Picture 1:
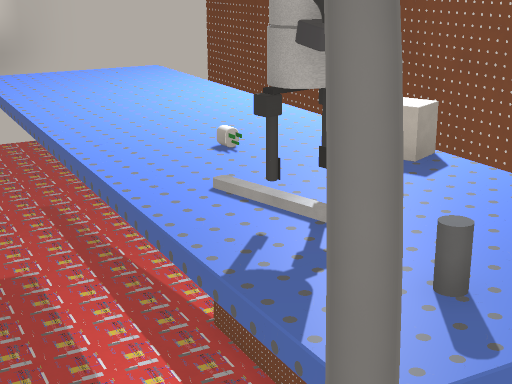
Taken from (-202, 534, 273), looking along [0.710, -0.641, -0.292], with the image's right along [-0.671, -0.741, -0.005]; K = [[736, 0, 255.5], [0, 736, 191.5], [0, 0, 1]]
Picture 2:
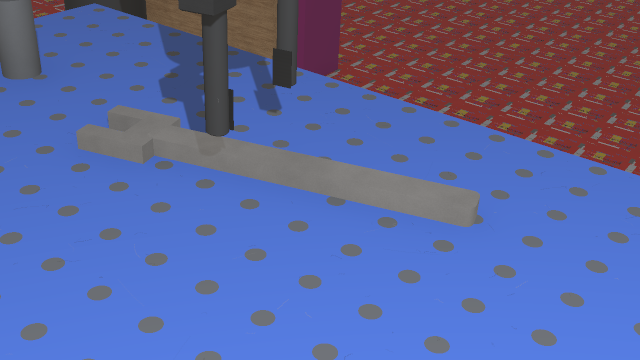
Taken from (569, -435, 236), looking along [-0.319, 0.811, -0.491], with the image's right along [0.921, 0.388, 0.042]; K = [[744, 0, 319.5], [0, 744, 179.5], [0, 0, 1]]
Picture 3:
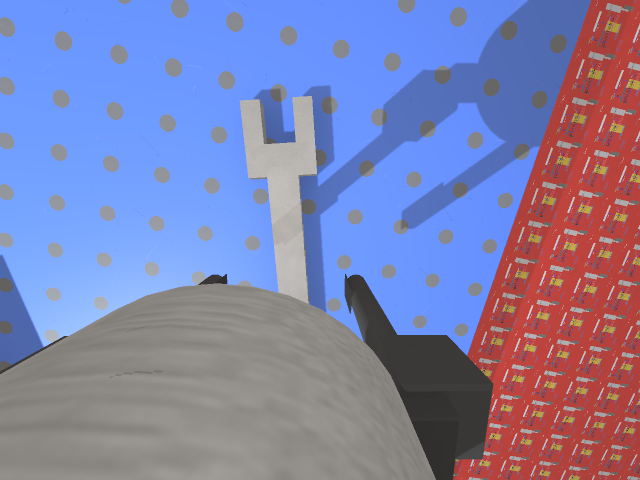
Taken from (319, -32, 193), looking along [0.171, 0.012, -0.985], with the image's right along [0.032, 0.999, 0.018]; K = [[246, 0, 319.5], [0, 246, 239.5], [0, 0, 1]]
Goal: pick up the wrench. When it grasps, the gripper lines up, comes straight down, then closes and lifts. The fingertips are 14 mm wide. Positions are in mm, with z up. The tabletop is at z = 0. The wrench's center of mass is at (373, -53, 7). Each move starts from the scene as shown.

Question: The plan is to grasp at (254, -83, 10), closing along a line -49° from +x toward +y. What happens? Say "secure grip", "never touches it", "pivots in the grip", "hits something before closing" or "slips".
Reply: slips

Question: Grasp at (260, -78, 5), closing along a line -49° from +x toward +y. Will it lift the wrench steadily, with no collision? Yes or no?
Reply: No

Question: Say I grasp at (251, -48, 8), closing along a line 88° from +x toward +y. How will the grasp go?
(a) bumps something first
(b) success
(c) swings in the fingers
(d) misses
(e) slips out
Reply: c

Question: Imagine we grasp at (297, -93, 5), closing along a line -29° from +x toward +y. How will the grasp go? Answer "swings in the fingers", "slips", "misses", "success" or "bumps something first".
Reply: bumps something first

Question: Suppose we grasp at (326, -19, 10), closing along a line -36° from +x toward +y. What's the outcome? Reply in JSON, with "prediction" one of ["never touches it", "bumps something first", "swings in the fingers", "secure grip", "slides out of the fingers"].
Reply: {"prediction": "bumps something first"}

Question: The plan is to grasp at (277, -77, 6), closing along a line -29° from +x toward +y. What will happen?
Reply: It swings in the fingers, since they grip too far from its center of mass.

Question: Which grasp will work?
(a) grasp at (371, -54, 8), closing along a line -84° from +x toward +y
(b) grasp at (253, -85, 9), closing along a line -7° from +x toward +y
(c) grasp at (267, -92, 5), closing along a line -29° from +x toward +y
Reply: (a)

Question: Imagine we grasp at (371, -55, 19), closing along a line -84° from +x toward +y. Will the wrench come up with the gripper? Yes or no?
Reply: No

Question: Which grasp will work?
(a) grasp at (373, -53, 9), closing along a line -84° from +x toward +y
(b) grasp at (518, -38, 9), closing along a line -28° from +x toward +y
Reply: (a)
